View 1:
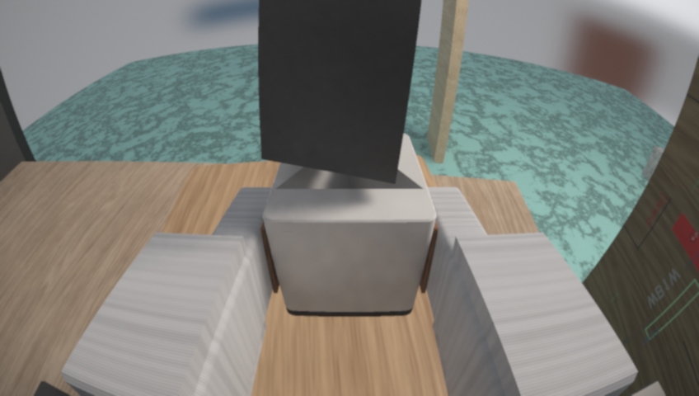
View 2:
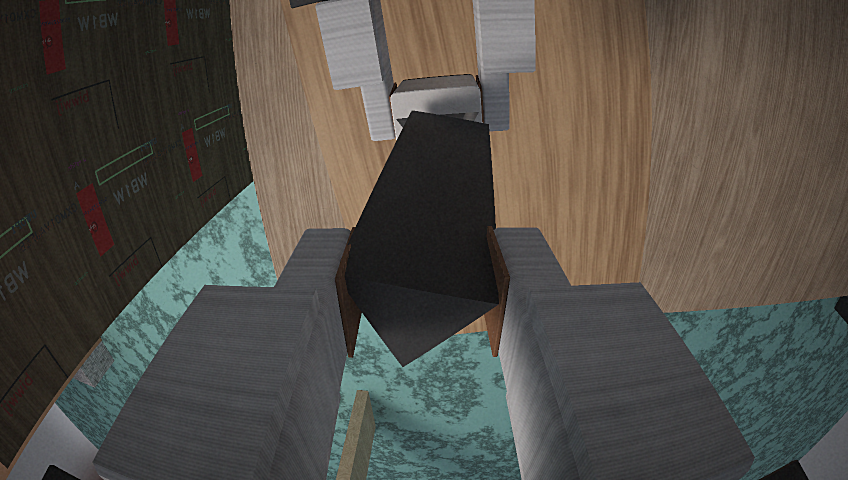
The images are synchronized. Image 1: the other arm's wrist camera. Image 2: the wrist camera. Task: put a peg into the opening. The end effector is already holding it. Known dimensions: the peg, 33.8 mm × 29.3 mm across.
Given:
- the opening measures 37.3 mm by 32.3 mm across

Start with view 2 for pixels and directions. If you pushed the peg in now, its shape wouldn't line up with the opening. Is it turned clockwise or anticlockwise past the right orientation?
It's turned clockwise past it.

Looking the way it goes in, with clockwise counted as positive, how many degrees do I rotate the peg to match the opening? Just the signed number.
-14.5

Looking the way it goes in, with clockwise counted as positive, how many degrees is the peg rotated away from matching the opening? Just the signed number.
+14.5

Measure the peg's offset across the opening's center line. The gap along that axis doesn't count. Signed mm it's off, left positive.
-3 mm

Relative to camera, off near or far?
Near

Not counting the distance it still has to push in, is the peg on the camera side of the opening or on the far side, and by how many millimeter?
On the camera side, 2 mm.

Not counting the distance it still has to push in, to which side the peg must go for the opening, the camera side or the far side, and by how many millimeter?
To the far side, 2 mm.

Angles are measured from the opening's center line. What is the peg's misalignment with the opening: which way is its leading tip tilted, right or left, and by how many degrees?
Right, 3.7 degrees

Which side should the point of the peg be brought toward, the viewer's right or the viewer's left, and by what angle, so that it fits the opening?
The viewer's left, 3.7°

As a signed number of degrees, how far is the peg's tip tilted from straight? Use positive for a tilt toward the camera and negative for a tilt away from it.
+4.5°
